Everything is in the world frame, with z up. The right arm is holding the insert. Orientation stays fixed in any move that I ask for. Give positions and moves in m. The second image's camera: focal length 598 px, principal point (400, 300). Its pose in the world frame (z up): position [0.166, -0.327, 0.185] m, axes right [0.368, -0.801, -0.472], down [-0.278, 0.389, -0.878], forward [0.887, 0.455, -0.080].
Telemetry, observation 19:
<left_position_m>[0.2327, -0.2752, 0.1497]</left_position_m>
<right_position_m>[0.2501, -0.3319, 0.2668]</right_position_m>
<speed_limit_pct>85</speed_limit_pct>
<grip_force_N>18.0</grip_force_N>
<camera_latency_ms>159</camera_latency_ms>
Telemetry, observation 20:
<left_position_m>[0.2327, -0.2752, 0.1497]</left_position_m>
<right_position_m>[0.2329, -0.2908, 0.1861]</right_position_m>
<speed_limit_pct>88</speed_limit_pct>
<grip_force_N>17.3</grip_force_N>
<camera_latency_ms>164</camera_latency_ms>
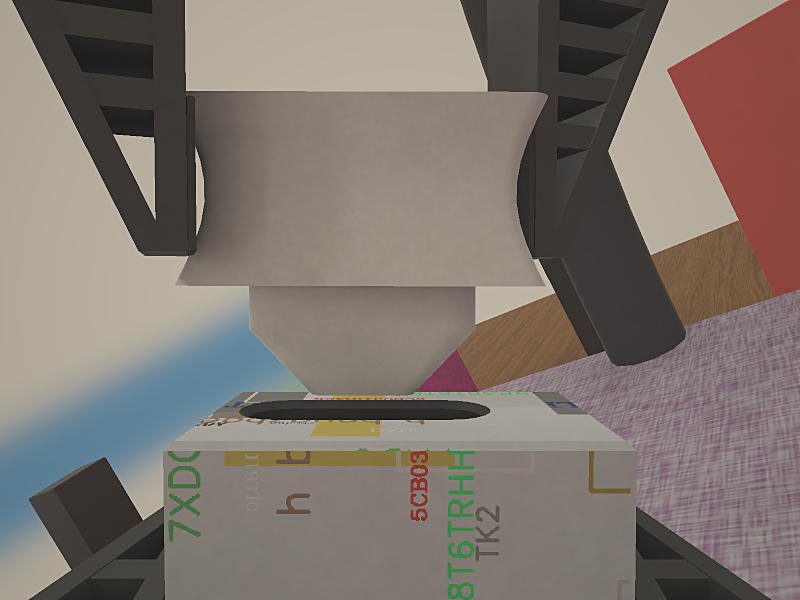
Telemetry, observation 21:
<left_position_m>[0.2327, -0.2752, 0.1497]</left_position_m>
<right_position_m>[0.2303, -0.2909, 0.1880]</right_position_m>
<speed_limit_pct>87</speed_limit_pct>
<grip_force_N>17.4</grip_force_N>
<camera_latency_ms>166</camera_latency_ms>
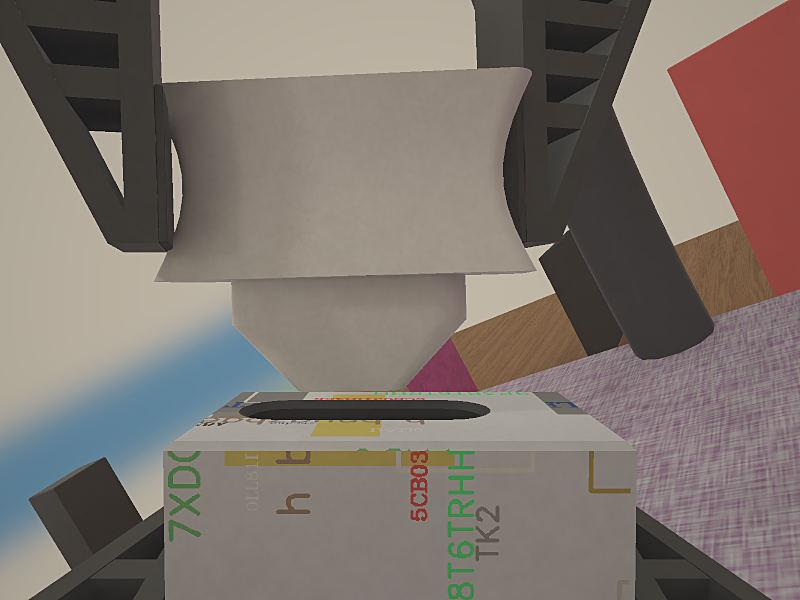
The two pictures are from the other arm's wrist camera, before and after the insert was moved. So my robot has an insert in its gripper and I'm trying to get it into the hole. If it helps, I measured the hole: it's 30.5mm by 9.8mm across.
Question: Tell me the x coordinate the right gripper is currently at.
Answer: 0.2303

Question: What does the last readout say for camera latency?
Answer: 166 ms
